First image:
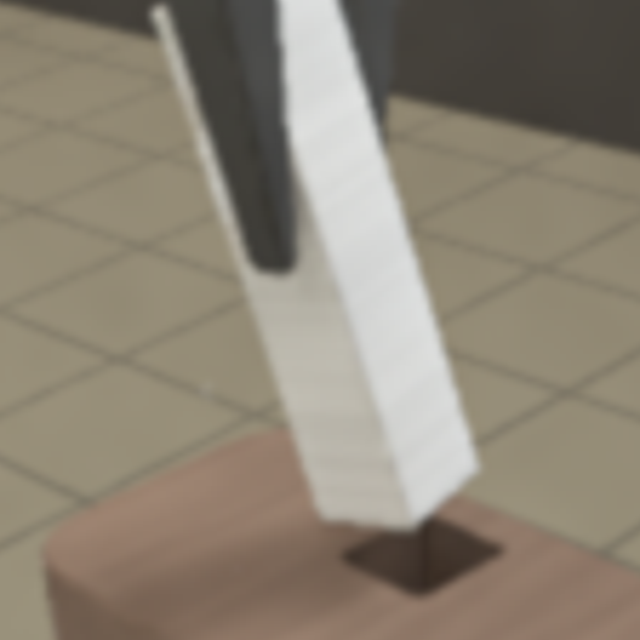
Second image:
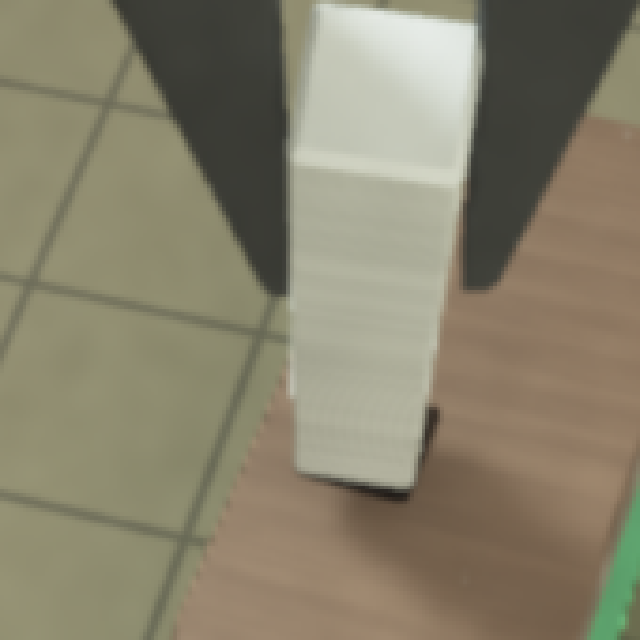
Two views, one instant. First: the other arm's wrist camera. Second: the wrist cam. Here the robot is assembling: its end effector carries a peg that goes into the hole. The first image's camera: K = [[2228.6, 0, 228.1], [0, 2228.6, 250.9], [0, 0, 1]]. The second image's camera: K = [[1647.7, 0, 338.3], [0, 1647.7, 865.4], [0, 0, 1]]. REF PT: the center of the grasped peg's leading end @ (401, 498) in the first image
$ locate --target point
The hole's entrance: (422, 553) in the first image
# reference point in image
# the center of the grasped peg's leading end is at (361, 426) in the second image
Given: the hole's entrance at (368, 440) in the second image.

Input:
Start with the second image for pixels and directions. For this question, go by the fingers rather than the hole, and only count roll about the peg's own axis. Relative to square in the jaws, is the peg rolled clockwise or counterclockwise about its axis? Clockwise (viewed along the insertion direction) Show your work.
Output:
Across its bottom, its midline runs from (309, 418) to (413, 434)
Square in the fingers, that would run from (308, 427) to (413, 426)
So it's rolled about 10° clockwise
Final answer: clockwise

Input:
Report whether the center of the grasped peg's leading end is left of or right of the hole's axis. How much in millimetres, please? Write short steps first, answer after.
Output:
Bottom at (361, 426), hole at (368, 440)
Gap along the axis ≈ 5.7 mm
Pushed straight in, it lands at (361, 459)
Its miss has a component of 6.6 px left
Scale that way ≈ 9.31 px/mm
Offset = 6.6 / 9.31 = 0.7 mm
Final answer: 0.7 mm left

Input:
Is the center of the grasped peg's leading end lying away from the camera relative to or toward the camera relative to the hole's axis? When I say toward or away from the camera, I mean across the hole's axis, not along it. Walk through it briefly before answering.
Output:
The second image: bottom at (361, 426), hole at (368, 440)
The first image: bottom at (401, 498), hole at (422, 553)
Let g be the gap along the axis, d the offset away from the second image's camera, and s the offset to the right in the second image
s ≈ -0.7 mm
In the second image it looks 1.4 mm out along the axis: 0.58 g + 0.82 d = 1.4
In the first image it looks 5.8 mm out along the axis: 0.86 g - 0.25 d - 0.45 s = 5.8
Solving: g = 5.7 mm, d = -2.3 mm
Final answer: toward

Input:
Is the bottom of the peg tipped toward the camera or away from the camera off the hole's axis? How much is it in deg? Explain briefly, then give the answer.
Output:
If it were straight, the peg would be seen about 36° from end-on
It's seen about 24° from end-on
Its top leans 36 - 24 = 12° toward the camera, so its bottom points away from the camera
Final answer: 12° away

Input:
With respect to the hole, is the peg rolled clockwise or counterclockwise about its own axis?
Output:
counterclockwise

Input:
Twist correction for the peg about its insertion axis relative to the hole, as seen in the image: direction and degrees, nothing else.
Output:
clockwise 10°

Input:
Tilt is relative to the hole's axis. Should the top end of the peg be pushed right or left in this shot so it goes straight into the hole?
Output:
Left.

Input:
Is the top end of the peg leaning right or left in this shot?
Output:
Right.
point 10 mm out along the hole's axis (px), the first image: (415, 468)
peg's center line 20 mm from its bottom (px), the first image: (345, 324)
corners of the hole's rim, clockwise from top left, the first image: (333, 557), (423, 509), (511, 550), (420, 601)
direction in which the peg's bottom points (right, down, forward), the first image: [0.30, 0.91, 0.30]
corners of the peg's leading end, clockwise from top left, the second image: (317, 369), (420, 385), (405, 484), (301, 468)
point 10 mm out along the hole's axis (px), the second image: (367, 382)
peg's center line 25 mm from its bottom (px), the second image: (370, 309)
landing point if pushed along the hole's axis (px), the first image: (405, 546)

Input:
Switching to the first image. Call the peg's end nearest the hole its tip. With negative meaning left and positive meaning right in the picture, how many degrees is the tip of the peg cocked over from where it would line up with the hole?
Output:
12°

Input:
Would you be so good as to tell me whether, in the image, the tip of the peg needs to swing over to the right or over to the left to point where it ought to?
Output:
It needs to swing 12° over to the left.
